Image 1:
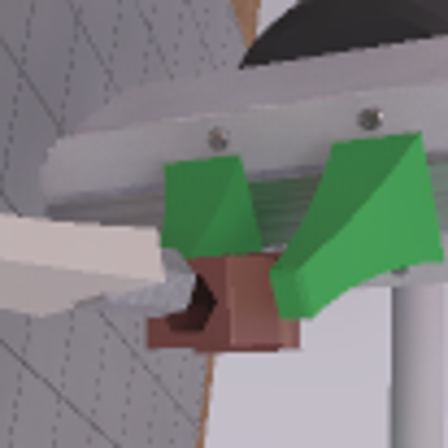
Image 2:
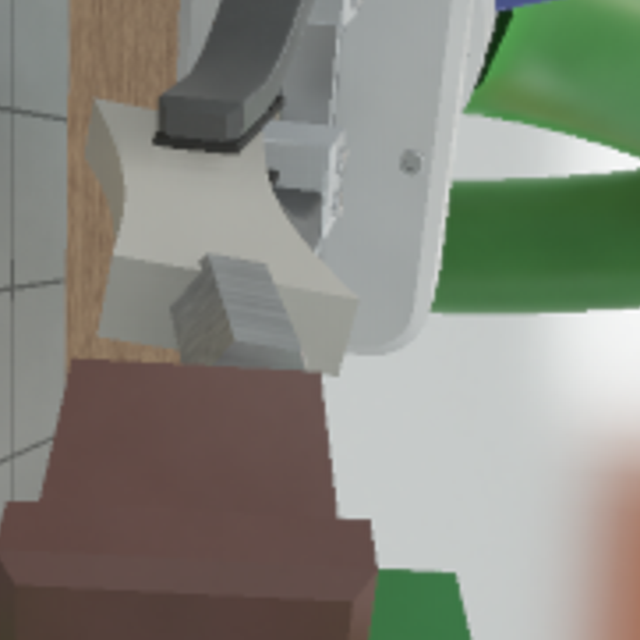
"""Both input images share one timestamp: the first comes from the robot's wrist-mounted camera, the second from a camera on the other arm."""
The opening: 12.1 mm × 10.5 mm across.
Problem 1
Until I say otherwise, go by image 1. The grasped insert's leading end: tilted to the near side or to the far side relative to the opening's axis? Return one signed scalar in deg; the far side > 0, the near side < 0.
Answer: -7

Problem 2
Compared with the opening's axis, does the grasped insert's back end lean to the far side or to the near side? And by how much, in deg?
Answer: Far side, 7°

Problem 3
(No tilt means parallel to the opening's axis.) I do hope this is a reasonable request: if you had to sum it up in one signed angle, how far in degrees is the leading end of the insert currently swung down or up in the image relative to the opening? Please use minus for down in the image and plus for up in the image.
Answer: -4°

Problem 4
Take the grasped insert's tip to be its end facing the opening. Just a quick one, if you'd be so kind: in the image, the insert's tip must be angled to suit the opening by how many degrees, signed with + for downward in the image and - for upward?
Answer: -4°

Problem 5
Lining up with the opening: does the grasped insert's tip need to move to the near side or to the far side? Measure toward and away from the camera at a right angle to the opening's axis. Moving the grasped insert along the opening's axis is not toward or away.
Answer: Far side

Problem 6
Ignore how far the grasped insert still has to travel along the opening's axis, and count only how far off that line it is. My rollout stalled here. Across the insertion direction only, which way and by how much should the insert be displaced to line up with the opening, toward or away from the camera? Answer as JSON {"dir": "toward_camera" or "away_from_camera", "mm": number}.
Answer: {"dir": "away_from_camera", "mm": 4.8}

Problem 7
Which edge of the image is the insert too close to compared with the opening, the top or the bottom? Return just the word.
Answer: top

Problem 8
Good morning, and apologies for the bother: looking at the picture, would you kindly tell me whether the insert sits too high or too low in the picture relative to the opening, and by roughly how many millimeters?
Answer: Too high, by 3.3 mm

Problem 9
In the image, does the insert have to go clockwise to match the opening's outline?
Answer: Yes.
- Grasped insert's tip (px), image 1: [168, 283]
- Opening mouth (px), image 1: [186, 303]
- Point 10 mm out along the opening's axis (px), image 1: [160, 303]
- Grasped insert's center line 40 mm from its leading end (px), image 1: [12, 262]
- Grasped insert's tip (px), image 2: [254, 399]
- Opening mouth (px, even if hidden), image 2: [191, 460]
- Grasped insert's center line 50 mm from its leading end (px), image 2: [200, 226]
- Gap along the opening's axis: 16.0 mm
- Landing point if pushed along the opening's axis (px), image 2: [257, 498]
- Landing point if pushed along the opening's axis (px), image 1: [211, 285]
